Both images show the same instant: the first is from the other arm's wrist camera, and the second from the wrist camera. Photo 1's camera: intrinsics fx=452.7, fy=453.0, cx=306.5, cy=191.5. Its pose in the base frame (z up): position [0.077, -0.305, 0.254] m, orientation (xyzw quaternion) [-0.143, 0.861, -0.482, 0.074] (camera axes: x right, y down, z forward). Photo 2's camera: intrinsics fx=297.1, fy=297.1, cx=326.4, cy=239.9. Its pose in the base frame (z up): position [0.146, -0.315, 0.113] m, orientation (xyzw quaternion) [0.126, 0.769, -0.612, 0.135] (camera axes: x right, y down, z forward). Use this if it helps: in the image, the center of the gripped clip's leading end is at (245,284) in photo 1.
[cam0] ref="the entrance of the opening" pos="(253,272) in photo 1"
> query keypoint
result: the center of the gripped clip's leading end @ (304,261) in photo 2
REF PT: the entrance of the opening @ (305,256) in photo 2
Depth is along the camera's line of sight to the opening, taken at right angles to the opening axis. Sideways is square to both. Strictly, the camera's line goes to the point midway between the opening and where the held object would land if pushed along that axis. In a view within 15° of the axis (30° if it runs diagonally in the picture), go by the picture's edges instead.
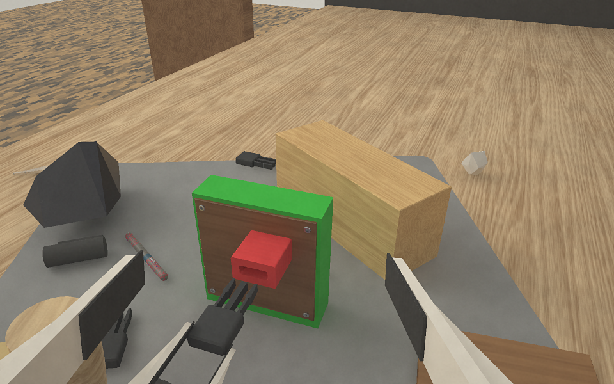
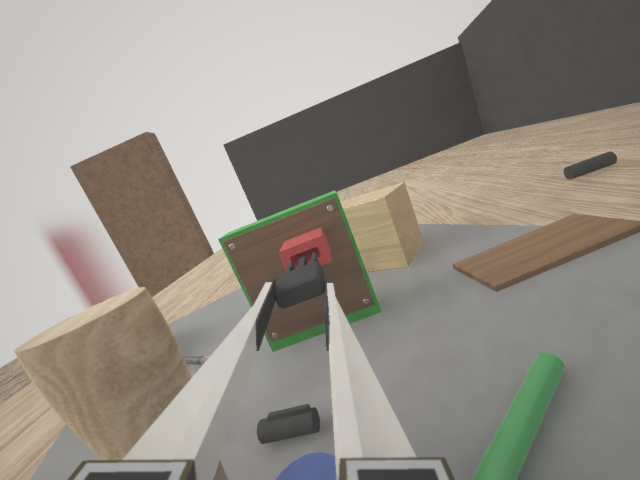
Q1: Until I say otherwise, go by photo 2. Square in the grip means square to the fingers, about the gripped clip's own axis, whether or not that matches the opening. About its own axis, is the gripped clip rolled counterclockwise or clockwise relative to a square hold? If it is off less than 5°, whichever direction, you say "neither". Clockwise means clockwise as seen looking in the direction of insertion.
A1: counterclockwise
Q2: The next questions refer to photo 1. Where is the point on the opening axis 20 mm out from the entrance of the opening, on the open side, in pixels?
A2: (238,295)
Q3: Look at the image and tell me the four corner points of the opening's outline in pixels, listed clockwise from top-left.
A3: (239,265), (267,271), (267,280), (239,273)
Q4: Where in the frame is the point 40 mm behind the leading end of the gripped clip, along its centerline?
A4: (211,336)
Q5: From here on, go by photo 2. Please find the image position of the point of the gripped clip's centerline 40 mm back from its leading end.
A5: (299,287)
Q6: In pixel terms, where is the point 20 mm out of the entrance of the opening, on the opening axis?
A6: (303,266)
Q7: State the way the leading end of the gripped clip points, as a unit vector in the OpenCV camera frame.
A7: [-0.03, -0.22, 0.98]
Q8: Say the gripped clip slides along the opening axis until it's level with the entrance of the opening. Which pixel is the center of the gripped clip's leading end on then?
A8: (304,256)
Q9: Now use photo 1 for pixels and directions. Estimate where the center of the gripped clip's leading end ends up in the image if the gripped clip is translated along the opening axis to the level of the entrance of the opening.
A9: (253,272)
